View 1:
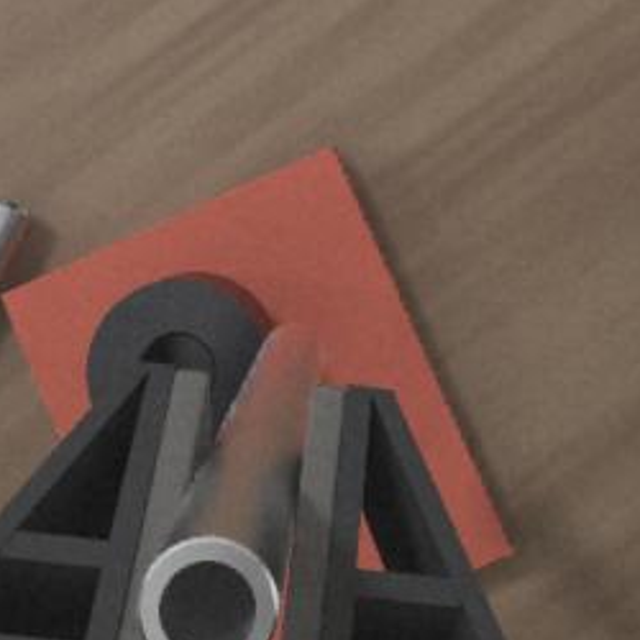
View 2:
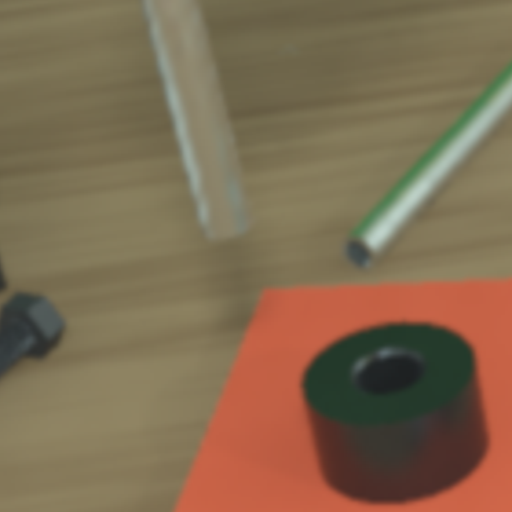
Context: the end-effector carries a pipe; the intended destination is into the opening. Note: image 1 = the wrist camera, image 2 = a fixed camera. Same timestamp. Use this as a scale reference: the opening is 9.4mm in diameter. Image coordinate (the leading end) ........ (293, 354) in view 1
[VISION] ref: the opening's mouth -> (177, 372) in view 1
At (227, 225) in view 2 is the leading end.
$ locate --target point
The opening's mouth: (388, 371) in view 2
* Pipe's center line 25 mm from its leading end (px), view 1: (278, 399)
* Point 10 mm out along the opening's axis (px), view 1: (161, 385)
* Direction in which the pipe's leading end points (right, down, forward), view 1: [0.00, 0.06, 1.00]
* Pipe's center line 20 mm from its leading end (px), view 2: (192, 88)
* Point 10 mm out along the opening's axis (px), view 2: (376, 309)
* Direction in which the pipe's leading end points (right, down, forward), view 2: [0.15, 0.87, 0.48]
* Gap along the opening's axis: 22.9 mm
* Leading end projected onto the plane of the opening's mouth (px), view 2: (261, 367)
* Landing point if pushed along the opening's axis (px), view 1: (310, 328)
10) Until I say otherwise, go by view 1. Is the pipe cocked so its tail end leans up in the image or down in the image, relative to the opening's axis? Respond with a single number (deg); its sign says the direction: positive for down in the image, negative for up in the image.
1
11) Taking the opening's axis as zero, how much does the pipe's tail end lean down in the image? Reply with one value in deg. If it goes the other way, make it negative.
1
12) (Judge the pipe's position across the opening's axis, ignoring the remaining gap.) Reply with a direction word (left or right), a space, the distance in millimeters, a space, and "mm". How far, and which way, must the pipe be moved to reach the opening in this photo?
left 17.4 mm
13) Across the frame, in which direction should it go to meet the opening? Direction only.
left
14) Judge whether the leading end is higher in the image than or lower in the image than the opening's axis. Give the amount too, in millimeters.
5.7 mm higher
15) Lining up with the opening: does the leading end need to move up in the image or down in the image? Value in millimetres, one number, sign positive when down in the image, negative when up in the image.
5.7
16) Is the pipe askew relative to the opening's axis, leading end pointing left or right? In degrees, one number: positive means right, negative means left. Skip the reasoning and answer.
-2
